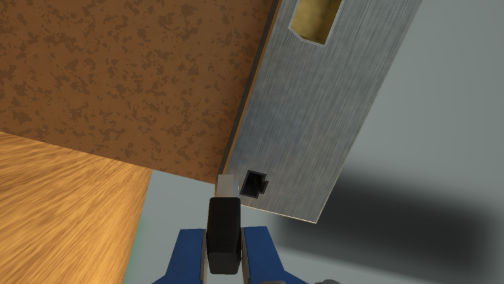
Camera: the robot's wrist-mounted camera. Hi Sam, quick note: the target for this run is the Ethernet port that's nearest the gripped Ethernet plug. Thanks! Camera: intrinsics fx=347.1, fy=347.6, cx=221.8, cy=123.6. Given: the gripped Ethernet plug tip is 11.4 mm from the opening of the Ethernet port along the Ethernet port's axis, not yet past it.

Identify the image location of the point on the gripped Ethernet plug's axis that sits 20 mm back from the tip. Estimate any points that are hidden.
(225,219)

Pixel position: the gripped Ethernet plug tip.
(226,184)

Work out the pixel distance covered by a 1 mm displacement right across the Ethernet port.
2.1

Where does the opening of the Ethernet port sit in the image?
(252,184)

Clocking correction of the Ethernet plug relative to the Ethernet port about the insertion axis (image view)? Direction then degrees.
CW 17.6 deg

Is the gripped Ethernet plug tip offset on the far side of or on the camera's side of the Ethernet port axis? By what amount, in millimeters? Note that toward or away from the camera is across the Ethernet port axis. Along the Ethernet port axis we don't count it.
8.1 mm to the camera's side

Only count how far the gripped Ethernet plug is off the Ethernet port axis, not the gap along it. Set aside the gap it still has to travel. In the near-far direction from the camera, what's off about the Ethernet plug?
It's too near the camera.

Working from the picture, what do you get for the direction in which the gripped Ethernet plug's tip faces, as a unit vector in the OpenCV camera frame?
[0.04, -0.52, 0.85]

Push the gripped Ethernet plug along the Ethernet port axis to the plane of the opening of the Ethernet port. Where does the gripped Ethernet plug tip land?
(226,171)

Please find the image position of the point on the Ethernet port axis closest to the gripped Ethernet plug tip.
(254,198)

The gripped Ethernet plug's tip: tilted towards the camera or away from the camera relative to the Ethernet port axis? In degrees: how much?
8.8 degrees towards

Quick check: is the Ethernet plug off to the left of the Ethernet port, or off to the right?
It's off to the left.

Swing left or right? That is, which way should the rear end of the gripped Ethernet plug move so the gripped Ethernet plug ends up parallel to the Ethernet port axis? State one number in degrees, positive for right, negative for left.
2.4
